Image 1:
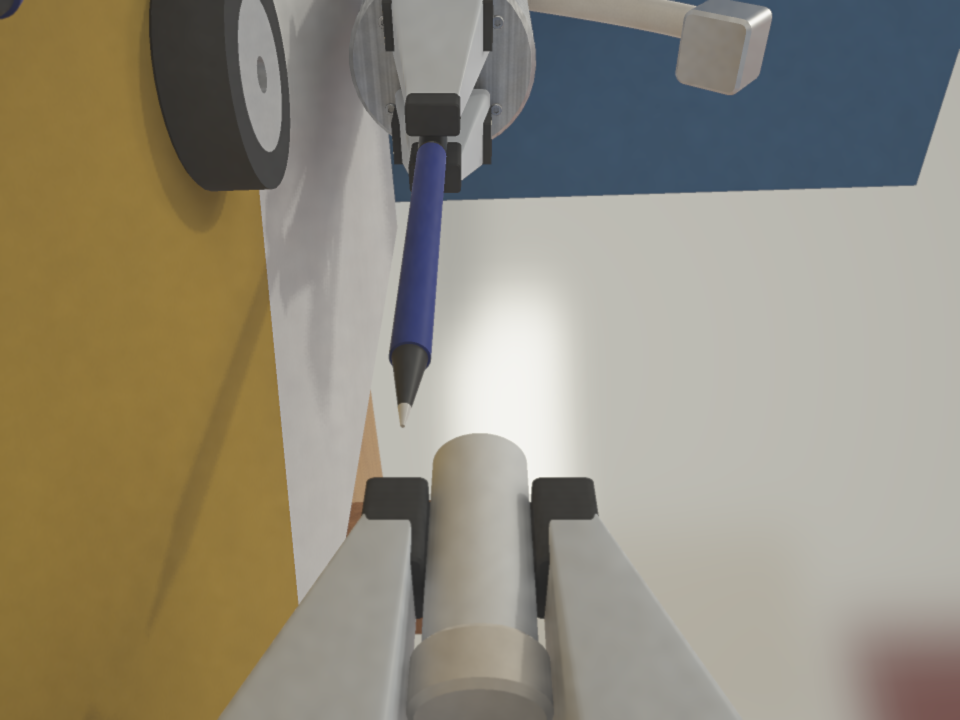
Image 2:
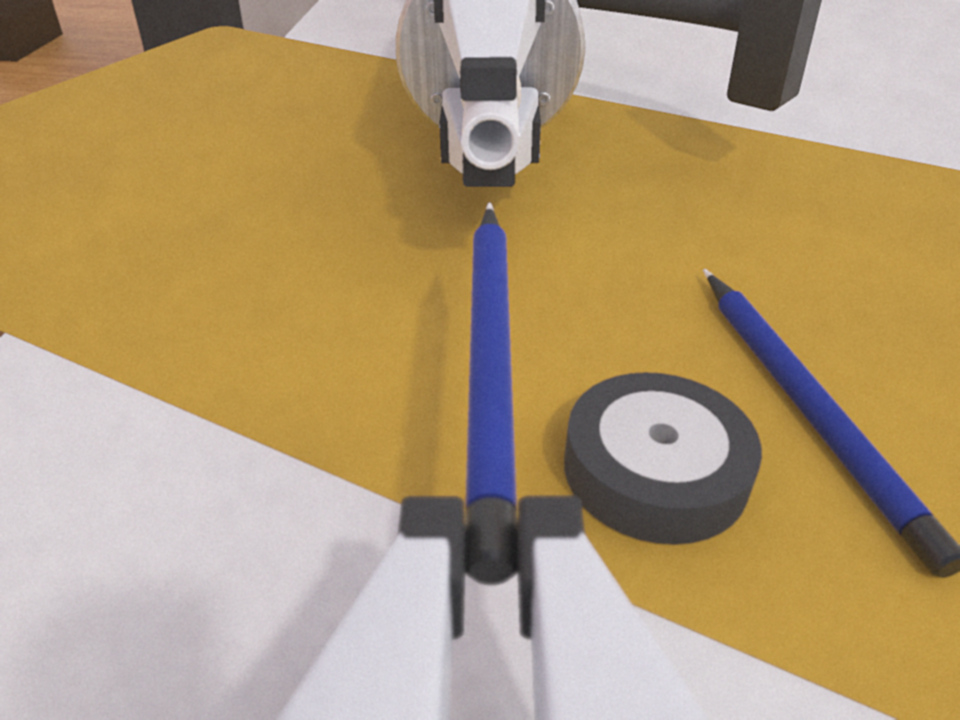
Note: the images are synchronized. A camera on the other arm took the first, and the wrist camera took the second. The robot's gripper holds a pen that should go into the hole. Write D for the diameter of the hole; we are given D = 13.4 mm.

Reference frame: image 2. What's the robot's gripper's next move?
Shift the pen 15 mm toward the camera. Then guide it straight in.
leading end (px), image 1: (402,426)
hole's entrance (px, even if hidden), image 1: (479,464)
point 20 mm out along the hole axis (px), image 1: (479,392)
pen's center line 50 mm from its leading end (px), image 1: (418,281)
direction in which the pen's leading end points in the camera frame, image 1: [0.00, 0.65, -0.76]
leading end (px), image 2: (489,204)
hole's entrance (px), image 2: (490,142)
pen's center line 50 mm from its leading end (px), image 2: (490,296)
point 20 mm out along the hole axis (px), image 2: (490,170)
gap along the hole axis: 10 mm
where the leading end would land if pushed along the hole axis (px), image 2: (489,189)
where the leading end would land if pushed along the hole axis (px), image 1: (398,465)

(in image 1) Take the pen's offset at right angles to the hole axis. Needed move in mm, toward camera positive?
1 mm

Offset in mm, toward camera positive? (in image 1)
-1 mm
